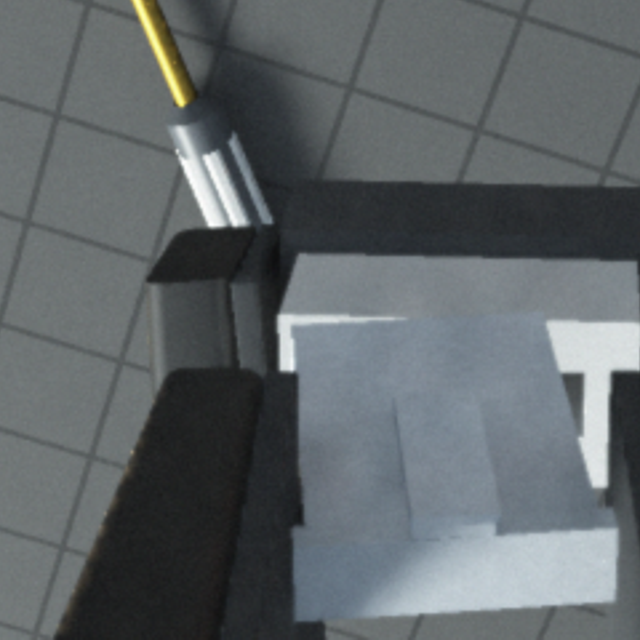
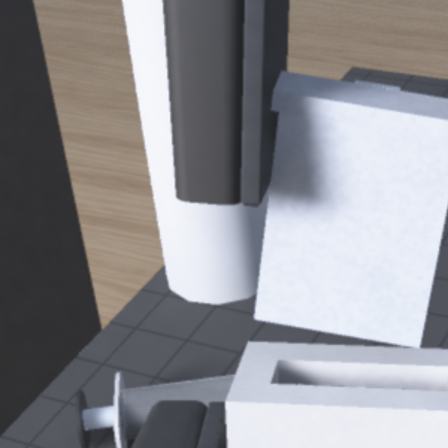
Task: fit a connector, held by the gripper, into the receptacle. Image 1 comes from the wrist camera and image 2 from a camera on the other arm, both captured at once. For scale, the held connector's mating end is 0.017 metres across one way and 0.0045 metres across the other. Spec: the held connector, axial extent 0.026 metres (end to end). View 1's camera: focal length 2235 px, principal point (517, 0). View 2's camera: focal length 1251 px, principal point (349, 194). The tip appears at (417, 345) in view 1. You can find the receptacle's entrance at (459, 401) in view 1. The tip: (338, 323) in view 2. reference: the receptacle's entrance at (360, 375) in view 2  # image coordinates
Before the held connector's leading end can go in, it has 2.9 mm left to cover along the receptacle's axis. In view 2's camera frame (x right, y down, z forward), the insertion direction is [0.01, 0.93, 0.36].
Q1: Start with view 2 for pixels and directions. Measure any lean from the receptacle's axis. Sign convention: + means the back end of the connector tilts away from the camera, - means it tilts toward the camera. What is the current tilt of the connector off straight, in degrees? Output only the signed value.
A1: -7.3

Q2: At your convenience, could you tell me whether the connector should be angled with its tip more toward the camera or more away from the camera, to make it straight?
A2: Toward

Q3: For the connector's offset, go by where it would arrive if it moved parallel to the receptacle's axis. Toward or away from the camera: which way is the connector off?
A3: Away from the camera

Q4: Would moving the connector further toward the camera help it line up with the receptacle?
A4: Yes

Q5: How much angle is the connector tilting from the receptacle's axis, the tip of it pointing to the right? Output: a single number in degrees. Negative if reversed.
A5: -8.3

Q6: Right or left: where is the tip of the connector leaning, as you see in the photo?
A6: left

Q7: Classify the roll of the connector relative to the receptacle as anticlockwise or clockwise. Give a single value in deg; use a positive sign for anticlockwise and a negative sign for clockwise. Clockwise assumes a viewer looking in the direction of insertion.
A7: 0.0
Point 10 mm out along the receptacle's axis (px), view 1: (451, 469)
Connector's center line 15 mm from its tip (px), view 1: (438, 470)
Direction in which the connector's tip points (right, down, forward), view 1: [-0.13, -0.37, 0.92]
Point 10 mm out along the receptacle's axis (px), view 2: (359, 283)
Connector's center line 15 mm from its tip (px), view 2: (359, 196)
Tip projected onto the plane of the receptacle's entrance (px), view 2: (339, 348)
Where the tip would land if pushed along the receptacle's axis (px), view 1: (420, 327)

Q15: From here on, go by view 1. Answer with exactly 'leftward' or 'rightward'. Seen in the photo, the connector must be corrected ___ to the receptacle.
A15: rightward
